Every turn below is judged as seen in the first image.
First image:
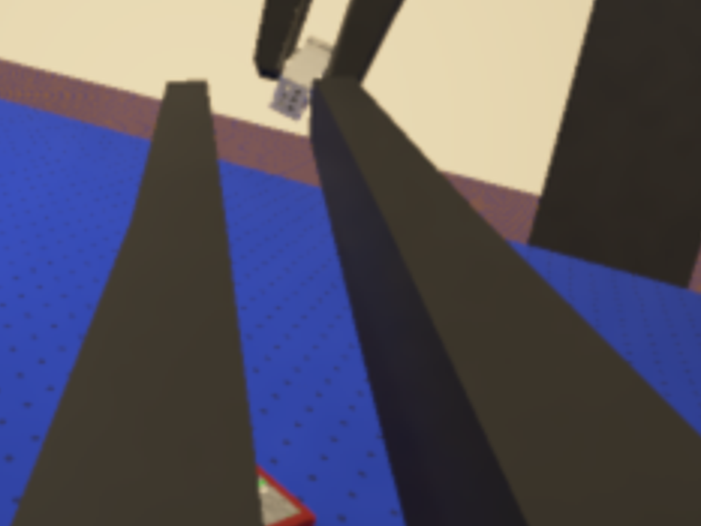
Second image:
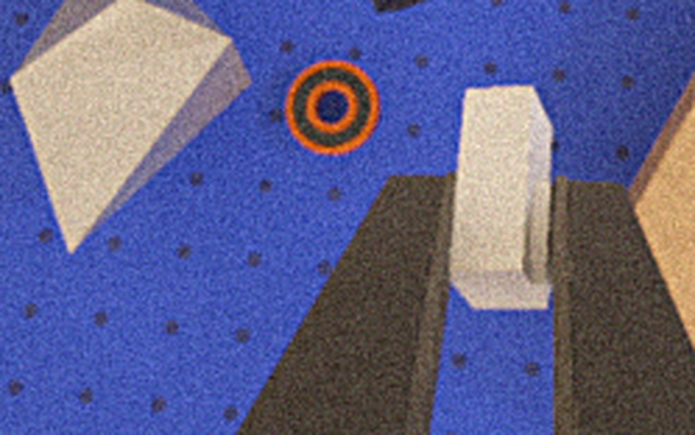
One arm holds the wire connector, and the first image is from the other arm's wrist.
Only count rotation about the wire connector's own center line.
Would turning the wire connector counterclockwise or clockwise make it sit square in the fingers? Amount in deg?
14° counterclockwise

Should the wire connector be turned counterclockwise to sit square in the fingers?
yes
